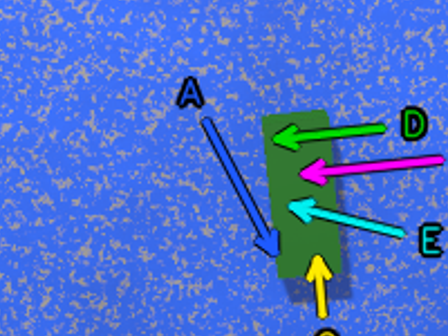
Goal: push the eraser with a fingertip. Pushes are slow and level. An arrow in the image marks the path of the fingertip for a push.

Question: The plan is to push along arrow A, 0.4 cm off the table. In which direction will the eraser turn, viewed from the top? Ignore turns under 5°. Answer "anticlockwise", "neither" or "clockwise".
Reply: anticlockwise
